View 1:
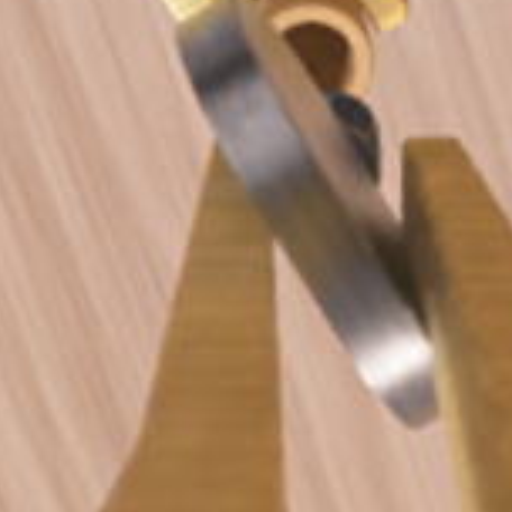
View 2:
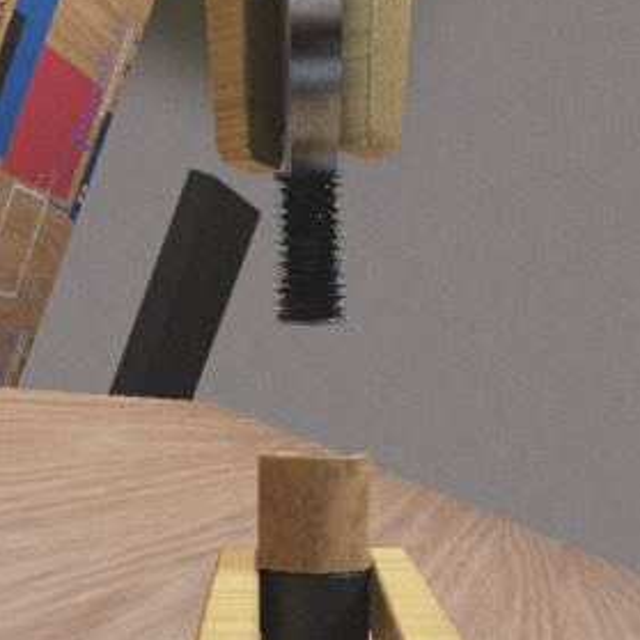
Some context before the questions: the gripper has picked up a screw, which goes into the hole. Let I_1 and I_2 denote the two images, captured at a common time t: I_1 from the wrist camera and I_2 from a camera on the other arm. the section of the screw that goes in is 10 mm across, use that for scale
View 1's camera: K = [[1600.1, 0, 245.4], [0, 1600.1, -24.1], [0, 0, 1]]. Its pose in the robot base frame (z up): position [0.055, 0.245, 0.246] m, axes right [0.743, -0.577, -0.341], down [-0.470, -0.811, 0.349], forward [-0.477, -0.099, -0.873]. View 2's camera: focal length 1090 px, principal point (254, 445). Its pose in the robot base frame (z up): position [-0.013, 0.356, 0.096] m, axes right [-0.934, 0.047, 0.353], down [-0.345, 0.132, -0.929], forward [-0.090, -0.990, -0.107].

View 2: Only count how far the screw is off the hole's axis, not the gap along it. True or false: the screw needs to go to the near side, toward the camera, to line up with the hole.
True
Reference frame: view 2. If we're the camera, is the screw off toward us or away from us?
away from us
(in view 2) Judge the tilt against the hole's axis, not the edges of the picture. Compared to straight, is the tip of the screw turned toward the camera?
No
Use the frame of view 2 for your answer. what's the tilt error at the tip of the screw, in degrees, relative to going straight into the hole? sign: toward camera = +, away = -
-11°
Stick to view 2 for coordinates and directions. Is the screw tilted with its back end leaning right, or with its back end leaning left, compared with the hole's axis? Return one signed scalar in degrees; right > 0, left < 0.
-1
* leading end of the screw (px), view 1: (335, 134)
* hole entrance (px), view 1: (311, 64)
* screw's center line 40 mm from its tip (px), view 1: (326, 222)
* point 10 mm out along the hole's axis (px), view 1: (315, 92)
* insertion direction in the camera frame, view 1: [0.00, -0.25, 0.97]
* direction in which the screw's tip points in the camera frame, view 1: [0.07, -0.08, 0.99]
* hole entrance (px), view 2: (314, 453)
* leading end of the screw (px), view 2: (311, 322)
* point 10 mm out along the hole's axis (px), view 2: (314, 378)
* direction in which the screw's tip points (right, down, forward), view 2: [0.03, 0.98, 0.20]
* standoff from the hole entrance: 0.018 m
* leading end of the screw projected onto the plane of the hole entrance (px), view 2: (310, 453)
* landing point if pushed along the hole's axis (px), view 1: (327, 82)
